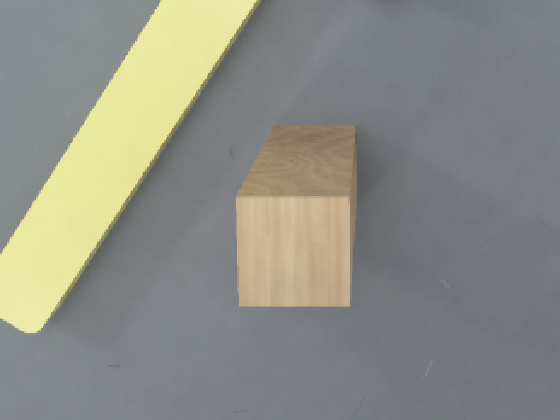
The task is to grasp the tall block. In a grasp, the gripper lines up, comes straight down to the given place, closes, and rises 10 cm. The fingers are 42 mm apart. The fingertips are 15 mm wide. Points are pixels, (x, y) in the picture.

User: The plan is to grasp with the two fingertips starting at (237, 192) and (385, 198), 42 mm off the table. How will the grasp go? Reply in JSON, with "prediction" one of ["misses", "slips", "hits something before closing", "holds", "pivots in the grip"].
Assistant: {"prediction": "holds"}
